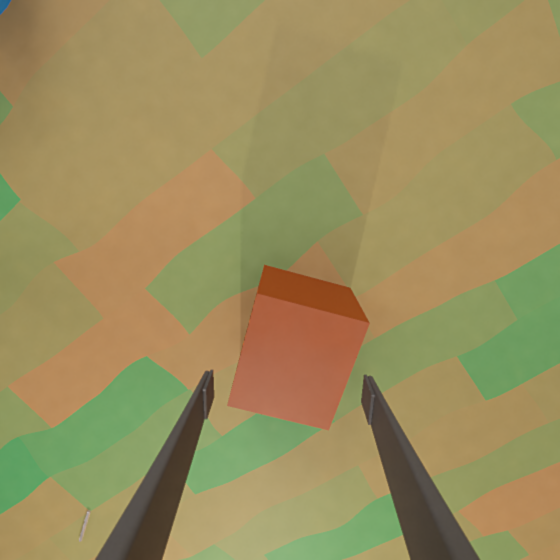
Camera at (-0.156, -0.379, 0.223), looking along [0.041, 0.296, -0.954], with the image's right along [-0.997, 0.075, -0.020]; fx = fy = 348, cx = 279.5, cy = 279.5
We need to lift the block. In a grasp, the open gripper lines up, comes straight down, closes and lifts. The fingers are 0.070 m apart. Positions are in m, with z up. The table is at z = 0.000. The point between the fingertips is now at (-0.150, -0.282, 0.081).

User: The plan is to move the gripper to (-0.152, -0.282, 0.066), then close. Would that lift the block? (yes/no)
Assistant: no
